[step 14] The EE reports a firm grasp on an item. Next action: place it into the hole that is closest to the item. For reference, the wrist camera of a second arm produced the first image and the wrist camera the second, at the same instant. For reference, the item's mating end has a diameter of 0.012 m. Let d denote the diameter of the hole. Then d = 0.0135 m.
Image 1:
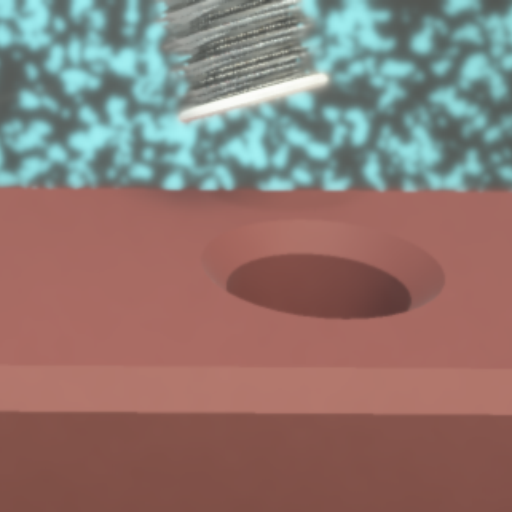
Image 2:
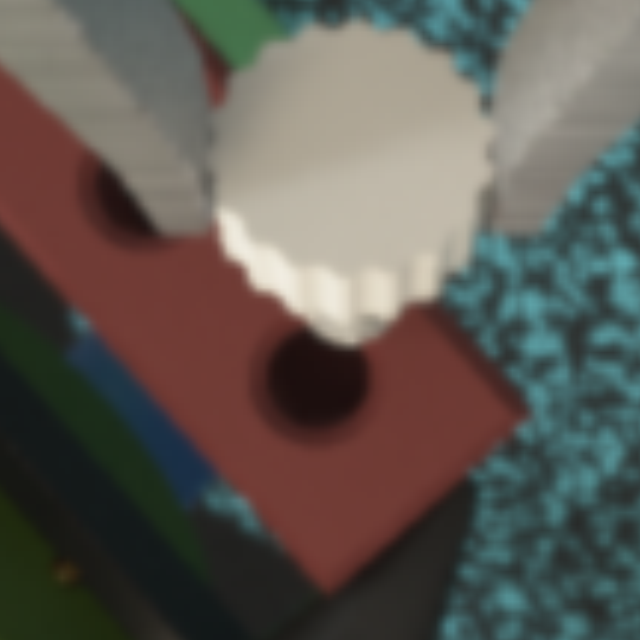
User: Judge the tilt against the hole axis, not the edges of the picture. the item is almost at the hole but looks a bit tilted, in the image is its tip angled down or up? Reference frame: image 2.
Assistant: its tip is angled down.
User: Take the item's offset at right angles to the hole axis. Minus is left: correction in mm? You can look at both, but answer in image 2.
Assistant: -4.9 mm
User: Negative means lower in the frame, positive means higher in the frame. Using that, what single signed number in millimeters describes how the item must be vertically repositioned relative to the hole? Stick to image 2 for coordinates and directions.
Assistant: -10.2 mm
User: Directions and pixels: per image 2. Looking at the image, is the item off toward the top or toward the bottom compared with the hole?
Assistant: It's off toward the top of the image.
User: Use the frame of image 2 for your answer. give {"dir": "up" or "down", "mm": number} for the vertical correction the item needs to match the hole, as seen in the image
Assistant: {"dir": "down", "mm": 10.2}
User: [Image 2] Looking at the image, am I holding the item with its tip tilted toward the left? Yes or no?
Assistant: Yes
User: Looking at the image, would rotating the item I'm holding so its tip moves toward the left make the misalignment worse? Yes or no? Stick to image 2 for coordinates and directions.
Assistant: Yes
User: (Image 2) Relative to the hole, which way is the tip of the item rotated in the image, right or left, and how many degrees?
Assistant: Left, 3.8 degrees
